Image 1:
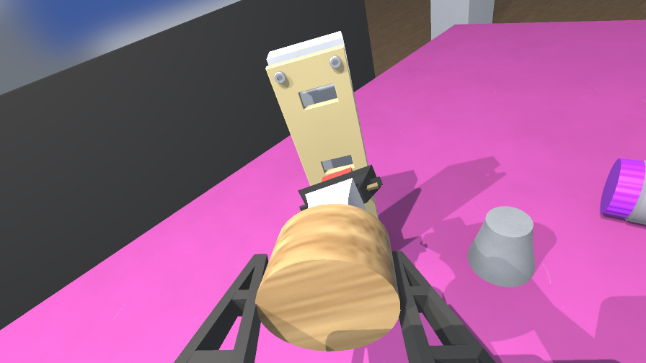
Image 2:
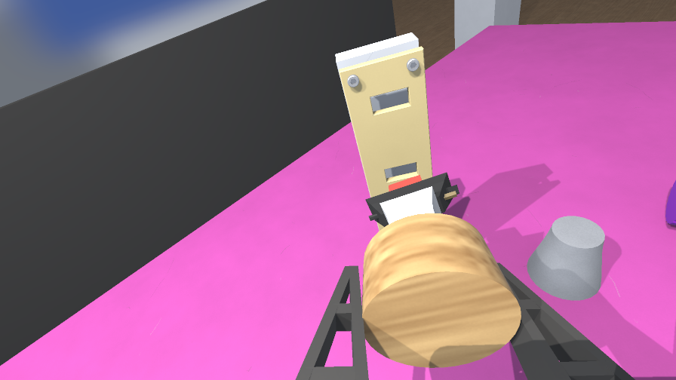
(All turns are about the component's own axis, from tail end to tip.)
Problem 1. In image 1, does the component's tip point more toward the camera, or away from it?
away
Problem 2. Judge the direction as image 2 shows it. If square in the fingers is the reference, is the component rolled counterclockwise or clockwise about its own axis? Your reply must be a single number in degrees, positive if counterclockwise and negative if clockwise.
23
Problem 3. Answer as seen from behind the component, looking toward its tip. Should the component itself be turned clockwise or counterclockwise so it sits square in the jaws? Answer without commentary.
clockwise
